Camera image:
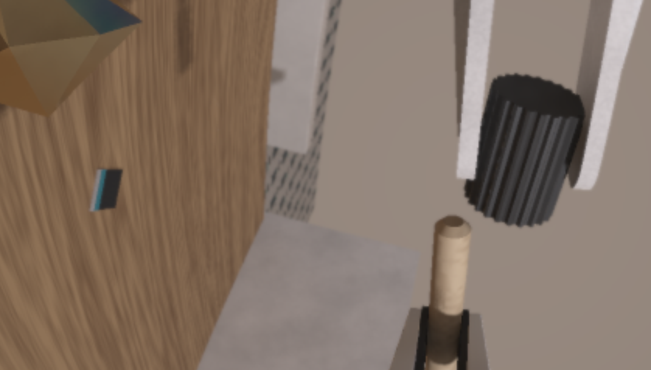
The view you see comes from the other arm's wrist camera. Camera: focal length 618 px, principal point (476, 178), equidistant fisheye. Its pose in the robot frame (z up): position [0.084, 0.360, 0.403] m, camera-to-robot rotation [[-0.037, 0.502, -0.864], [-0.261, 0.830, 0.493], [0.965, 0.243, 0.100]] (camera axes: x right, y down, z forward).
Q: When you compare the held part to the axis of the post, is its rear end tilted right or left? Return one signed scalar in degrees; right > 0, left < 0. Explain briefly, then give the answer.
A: Leading end at (508, 199)
20 mm back along its center line: (535, 112)
If it were straight, that would be at (521, 110)
The difference has a component of 14.2 px right
At about 5.28 px/mm, that's 14.2 / 5.28 = 2.7 mm
Its rear end leans asin(2.7 / 20) = 8° that way, so its leading end points left
Answer: 8
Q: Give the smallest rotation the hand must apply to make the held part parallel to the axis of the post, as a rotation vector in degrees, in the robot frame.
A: [8, 0, 0]
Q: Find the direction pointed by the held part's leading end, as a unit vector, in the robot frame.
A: [0.00, 1.00, 0.04]
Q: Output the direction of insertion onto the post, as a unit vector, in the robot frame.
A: [0.00, 0.99, 0.17]
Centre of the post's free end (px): (453, 221)
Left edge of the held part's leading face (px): (467, 189)
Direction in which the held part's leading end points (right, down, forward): [-0.23, 0.84, 0.50]
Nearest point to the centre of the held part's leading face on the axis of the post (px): (455, 195)
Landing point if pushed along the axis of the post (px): (505, 225)
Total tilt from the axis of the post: 8°
